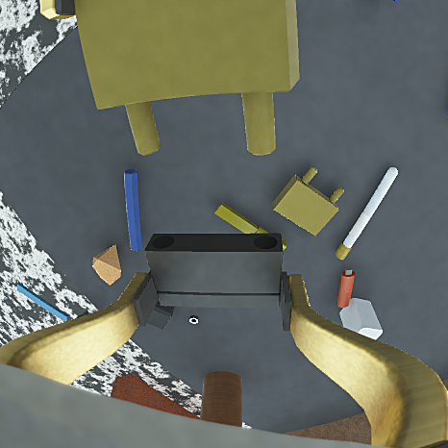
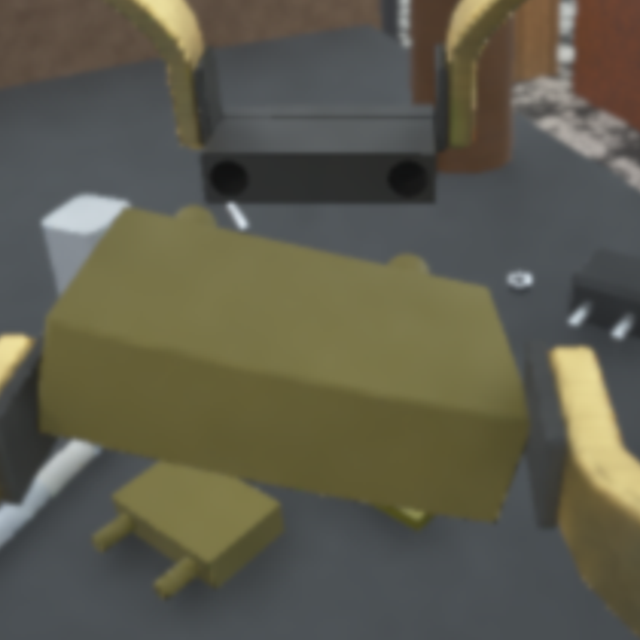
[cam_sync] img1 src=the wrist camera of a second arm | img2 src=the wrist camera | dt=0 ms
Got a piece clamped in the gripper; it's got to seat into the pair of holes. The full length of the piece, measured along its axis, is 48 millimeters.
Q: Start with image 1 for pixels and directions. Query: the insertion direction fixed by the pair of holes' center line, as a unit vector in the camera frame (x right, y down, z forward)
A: [0.00, 0.85, 0.52]

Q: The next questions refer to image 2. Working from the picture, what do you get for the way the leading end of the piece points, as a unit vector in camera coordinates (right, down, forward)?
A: [-0.07, -0.32, 0.94]

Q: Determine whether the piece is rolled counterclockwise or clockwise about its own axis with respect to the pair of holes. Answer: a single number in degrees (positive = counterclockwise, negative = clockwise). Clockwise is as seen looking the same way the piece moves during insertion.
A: -15.1

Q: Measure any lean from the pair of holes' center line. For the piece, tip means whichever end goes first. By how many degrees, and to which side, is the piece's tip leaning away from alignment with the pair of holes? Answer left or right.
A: 2.3 degrees, left

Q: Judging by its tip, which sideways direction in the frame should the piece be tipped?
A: Right

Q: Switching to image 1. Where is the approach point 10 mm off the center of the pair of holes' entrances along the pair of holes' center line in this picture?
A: (210, 212)

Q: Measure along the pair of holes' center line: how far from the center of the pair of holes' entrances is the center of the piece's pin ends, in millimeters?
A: 28 mm

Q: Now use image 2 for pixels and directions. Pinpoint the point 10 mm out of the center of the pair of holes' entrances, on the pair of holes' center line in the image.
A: (311, 205)

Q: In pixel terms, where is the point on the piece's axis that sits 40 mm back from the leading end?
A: (284, 392)

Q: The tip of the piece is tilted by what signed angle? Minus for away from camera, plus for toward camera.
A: -9.1°

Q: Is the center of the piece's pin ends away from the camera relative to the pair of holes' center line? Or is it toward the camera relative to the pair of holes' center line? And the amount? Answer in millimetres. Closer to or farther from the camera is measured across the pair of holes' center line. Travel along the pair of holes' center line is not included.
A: toward, 2 mm

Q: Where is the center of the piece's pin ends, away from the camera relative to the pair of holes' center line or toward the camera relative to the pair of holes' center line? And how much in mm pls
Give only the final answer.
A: toward, 2 mm

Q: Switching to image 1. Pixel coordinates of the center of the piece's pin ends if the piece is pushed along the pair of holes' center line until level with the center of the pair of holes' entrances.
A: (209, 246)

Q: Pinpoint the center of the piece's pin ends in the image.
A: (200, 149)

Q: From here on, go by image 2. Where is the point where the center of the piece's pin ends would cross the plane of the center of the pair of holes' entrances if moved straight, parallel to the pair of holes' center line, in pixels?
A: (321, 167)

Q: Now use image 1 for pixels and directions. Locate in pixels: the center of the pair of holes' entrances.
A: (213, 242)

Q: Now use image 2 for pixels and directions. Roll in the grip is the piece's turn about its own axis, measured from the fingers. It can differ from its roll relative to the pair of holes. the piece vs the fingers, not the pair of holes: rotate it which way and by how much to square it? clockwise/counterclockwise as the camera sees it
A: counterclockwise, 14.8°

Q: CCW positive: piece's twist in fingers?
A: -14.8°

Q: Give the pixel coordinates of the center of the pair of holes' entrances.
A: (317, 178)

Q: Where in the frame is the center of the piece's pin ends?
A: (301, 250)

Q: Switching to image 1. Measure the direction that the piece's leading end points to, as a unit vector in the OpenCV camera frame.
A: [0.07, 0.77, 0.64]

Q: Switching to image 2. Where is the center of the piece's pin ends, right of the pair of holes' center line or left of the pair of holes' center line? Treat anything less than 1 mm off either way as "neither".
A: neither

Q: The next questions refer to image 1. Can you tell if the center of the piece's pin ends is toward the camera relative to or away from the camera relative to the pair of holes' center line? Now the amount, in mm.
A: toward, 2 mm

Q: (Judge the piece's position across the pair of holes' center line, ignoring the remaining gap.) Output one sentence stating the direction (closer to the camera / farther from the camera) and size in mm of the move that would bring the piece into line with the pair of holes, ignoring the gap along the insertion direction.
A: Move it 2 mm farther from the camera.
